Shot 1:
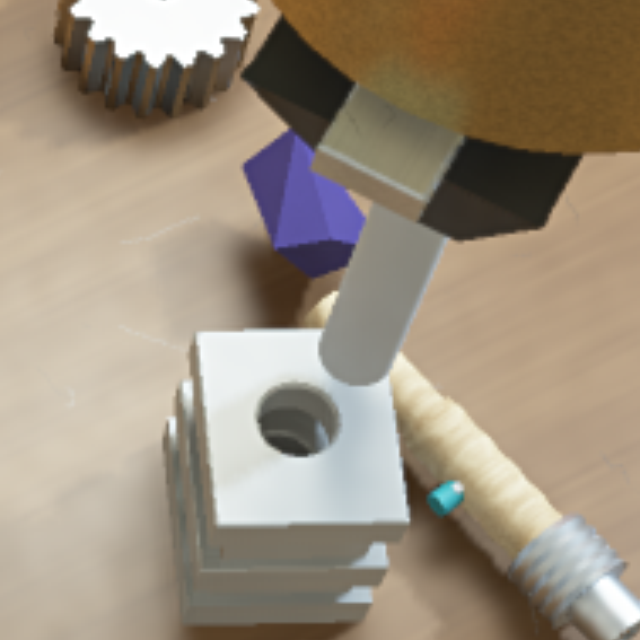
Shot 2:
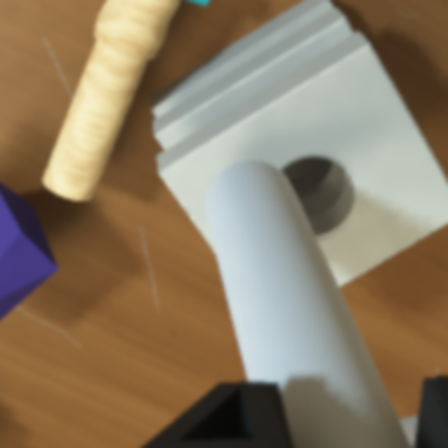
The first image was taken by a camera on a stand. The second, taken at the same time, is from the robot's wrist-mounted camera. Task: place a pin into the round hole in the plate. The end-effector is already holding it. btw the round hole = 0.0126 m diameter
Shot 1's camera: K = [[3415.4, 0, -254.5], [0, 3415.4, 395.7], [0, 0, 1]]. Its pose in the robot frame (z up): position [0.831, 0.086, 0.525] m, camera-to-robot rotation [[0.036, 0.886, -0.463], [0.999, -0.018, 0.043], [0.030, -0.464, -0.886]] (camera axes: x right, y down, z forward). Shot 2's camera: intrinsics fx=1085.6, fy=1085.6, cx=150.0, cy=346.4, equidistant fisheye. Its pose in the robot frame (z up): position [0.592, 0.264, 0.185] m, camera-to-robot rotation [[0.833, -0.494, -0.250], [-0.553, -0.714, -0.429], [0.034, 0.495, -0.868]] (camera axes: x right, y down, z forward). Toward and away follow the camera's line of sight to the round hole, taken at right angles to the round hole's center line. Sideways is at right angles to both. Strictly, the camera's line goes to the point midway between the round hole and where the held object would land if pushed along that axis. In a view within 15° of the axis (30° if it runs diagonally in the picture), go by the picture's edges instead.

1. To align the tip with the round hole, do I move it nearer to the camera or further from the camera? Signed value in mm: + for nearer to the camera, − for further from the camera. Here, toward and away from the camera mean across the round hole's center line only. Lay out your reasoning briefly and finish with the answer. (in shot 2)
Shot 2: tip at (249, 203), round hole at (313, 198)
Shot 1: tip at (356, 352), round hole at (297, 420)
Let g be the gap along the axis, d the offset away from shot 2's camera, and s the offset to the right in shot 2
s ≈ -8.7 mm
In shot 2 it looks -3.0 mm out along the axis: 0.41 g + 0.91 d + 0.06 s = -3.0
In shot 1 it looks 13.4 mm out along the axis: 0.49 g - 0.2 d - 0.85 s = 13.4
Solving: g = 9.4 mm, d = -7.0 mm
Answer: -7.0
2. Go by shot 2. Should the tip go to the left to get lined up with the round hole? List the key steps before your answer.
Tip at (249, 203), round hole at (313, 198)
Gap along the axis ≈ 9.5 mm
Pushed straight in, it lands at (242, 178)
Its miss has a component of 59.5 px to the left
Scale that way ≈ 6.87 px/mm
Offset = 59.5 / 6.87 = 8.7 mm
Answer: no
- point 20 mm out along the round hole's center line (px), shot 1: (319, 361)
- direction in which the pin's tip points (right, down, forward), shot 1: [-0.03, 0.45, 0.89]
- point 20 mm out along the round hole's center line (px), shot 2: (339, 256)
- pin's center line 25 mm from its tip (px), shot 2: (278, 283)
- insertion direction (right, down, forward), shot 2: [-0.03, -0.50, 0.87]
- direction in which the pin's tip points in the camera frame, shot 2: [-0.05, -0.49, 0.87]
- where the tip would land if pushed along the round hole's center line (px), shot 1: (345, 379)
